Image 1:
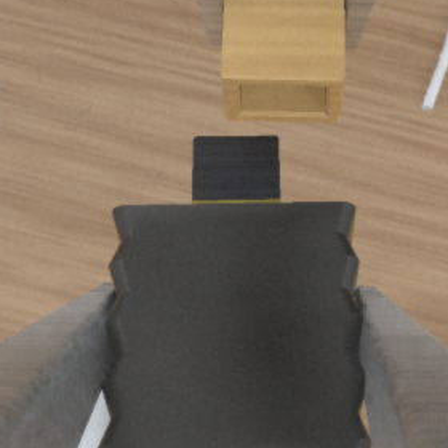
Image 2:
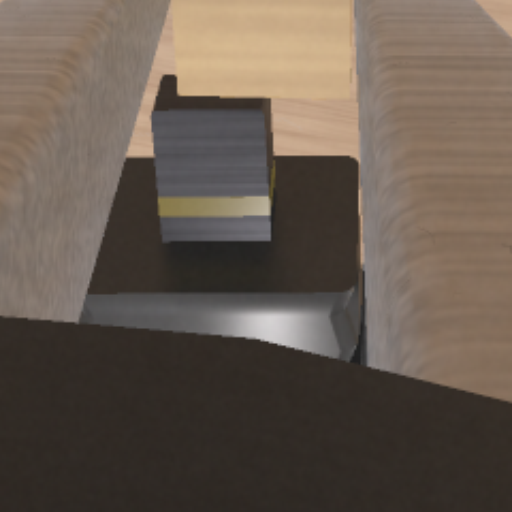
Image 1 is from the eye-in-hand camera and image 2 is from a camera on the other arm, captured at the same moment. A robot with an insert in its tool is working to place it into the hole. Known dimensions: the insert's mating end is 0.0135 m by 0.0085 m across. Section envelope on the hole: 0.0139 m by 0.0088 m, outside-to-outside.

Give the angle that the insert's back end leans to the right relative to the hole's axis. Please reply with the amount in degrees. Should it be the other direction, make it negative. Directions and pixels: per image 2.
1

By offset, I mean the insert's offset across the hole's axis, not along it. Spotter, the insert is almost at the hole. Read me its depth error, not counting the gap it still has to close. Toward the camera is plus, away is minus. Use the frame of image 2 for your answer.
-3.7 mm

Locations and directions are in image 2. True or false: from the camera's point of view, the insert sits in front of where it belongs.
False

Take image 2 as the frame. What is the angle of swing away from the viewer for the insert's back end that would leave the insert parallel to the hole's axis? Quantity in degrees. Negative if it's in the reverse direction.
9

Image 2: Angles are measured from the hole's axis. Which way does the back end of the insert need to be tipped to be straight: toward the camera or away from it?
The back end needs to be tipped away from the camera.
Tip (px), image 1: (236, 150)
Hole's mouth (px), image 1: (282, 101)
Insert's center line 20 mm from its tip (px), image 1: (237, 258)
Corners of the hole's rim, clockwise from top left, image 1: (238, 86), (326, 88), (324, 115), (240, 114)
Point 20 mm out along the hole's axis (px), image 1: (281, 214)
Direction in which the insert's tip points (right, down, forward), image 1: [-0.04, -0.88, 0.48]
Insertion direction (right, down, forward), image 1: [0.00, -0.94, 0.35]
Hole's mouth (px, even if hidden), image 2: (268, 59)
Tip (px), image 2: (211, 91)
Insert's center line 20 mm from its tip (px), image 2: (221, 227)
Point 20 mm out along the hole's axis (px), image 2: (271, 185)
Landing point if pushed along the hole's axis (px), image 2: (208, 42)
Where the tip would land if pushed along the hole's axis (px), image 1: (238, 109)

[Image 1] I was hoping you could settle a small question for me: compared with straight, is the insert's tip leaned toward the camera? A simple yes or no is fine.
No

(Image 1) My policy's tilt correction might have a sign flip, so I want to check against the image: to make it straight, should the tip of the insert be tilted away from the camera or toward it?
The tip should be tilted toward the camera.
